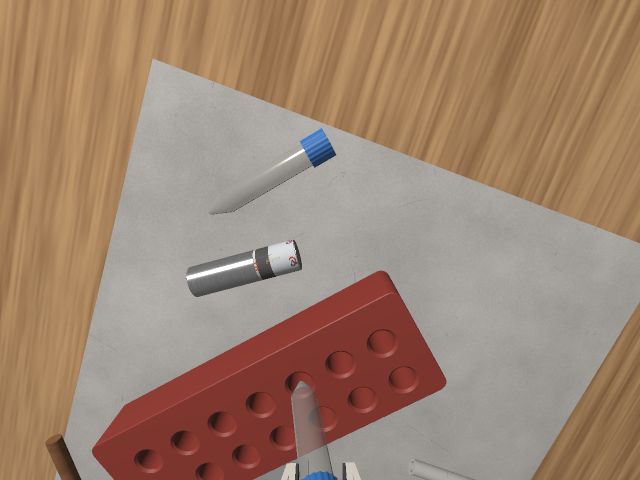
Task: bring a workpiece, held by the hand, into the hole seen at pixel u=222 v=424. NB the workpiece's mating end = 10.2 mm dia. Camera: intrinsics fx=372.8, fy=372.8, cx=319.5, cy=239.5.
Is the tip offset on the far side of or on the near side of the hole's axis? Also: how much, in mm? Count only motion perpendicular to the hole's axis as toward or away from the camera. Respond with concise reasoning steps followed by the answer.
Tip at (301, 383), hole at (222, 424)
Gap along the axis ≈ 4.4 mm
Pushed straight in, it lands at (302, 377)
Its miss has a component of 61.3 px to the near side
Scale that way ≈ 1.98 px/mm
Offset = 61.3 / 1.98 = 31.0 mm
So: Near side, 31.0 mm
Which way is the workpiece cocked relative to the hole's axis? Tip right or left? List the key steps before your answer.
Tip at (301, 383)
30 mm back along its center line: (310, 437)
If it were straight, that would be at (298, 438)
The difference has a component of 11.8 px right
At about 2.92 px/mm, that's 11.8 / 2.92 = 4.0 mm
Its back end leans asin(4.0 / 30) = 8° that way, so its tip points left
So: Left
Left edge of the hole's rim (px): (210, 421)
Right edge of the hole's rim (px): (234, 426)
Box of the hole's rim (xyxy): [209, 413, 234, 434]
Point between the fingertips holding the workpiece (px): (320, 468)
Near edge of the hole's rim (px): (224, 413)
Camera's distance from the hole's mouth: 19.0 cm
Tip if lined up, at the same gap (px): (219, 431)
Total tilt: 8°
